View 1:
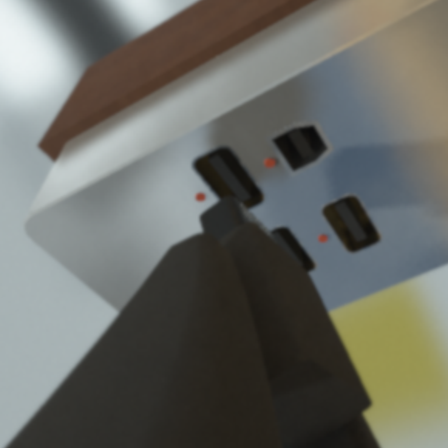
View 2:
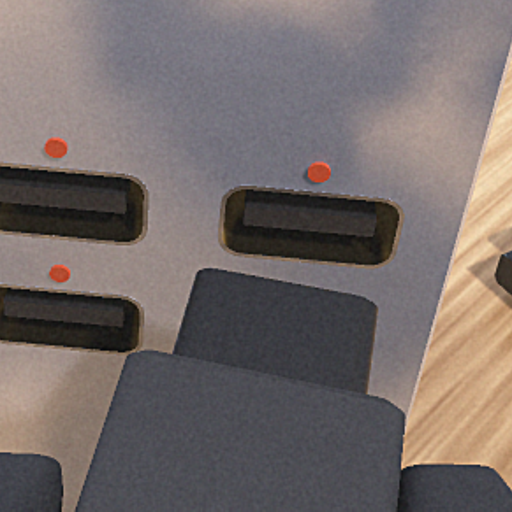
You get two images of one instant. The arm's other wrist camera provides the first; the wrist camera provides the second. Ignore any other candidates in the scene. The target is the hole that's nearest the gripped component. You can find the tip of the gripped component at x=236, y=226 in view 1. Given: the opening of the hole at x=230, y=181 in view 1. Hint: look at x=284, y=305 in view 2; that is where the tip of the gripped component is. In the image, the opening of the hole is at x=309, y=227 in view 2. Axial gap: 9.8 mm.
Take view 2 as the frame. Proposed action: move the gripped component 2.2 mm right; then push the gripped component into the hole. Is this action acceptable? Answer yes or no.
No. Tilt the gripped component's rear end 10° right and 10° closer to the camera, pivoting on its leading end. Turn it 3° clockwise, as seen from its rear end. Then make that move, and guide it straight in.
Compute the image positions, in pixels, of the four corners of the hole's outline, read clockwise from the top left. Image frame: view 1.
x=189, y=162, x=225, y=143, x=268, y=200, x=233, y=216
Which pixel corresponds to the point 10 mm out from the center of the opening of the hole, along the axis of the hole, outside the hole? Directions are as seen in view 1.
x=230, y=218
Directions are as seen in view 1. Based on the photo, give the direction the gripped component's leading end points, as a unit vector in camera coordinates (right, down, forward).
[-0.30, -0.52, 0.80]
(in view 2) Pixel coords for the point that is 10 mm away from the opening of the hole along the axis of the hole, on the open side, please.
x=311, y=309
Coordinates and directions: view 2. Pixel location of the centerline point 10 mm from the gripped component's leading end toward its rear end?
x=261, y=415
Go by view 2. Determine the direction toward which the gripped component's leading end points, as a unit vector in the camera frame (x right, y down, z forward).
[0.23, -0.68, 0.70]
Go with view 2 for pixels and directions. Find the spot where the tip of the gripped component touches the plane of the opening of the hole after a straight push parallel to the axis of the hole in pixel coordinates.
x=285, y=225
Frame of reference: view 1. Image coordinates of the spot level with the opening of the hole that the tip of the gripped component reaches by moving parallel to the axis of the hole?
x=235, y=189
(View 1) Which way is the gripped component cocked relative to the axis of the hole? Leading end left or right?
Left
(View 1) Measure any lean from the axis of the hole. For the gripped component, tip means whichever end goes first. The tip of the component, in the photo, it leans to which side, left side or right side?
left
